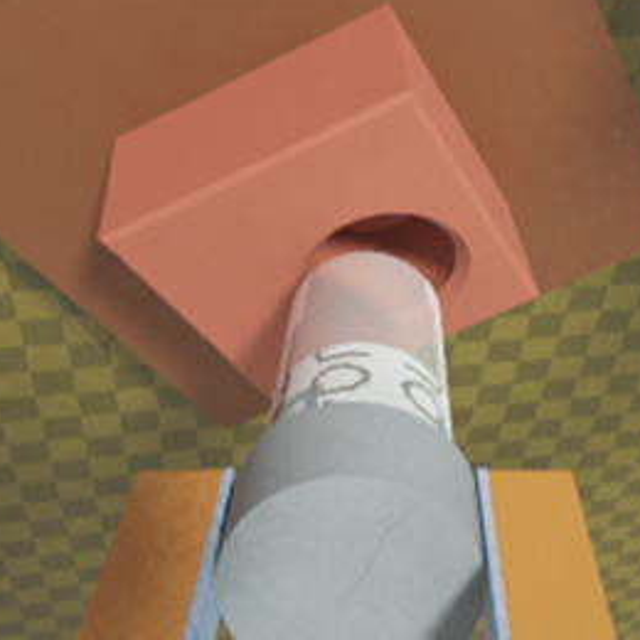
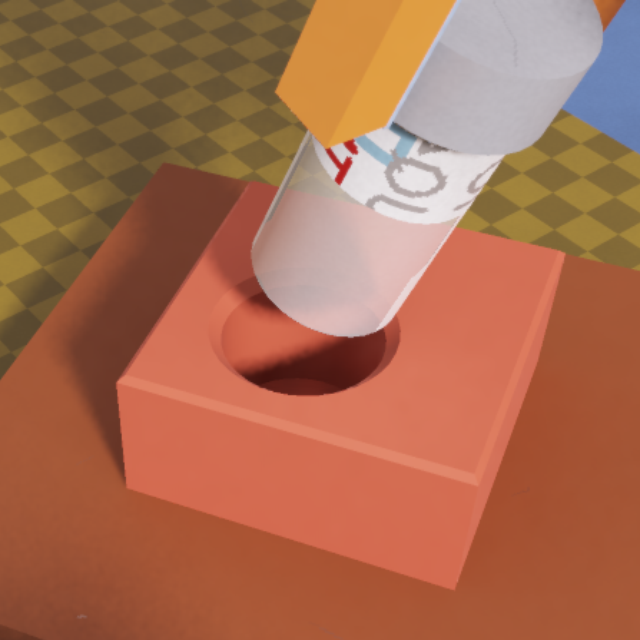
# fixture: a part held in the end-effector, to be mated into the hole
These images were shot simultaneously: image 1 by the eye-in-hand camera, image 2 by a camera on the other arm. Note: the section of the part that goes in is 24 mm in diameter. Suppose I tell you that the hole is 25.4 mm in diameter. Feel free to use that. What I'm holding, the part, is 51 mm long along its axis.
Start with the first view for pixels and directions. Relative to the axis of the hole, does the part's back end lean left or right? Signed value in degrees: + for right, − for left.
-6
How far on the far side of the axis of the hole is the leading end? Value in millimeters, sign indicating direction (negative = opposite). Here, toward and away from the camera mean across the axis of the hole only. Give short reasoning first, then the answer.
The first view: leading end at [365, 315], hole at [386, 275]
The second view: leading end at [324, 276], hole at [303, 328]
Let g be the gap along the axis, d the offset away from the first view's camera, and s the offset to the right in the first view
s ≈ -4.3 mm
In the first view it looks 5.6 mm out along the axis: 0.76 g + 0.65 d + 0.01 s = 5.6
In the second view it looks 2.6 mm across the axis (right is positive): -0.79 d - 0.62 s = 2.6
Solving: g = 7.4 mm, d = 0.1 mm
Answer: 0.1
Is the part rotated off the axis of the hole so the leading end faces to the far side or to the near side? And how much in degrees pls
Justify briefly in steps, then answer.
If it were straight, the part would be seen about 52° from end-on
It's seen about 33° from end-on
Its back end leans 52 - 33 = 19° to the near side, so its leading end points to the far side
Answer: Far side, 19 degrees
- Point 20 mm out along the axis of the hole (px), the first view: [404, 377]
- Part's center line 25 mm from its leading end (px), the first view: [360, 420]
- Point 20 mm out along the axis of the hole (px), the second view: [310, 220]
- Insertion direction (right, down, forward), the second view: [0.03, 0.64, 0.77]
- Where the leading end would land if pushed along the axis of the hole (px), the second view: [321, 314]
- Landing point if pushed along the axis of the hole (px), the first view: [360, 280]
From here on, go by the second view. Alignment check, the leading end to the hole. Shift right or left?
Left
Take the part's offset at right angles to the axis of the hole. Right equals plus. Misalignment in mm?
2.6 mm
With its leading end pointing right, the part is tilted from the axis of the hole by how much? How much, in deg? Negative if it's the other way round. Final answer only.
-19
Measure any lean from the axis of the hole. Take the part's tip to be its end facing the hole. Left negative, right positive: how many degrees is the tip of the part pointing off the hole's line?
-19°
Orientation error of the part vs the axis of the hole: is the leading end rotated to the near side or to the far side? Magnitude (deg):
Far side, 7 degrees
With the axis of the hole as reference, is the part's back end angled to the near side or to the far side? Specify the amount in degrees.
Near side, 7 degrees
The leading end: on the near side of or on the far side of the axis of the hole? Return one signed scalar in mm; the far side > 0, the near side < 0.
3.5
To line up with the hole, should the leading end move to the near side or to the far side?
Near side
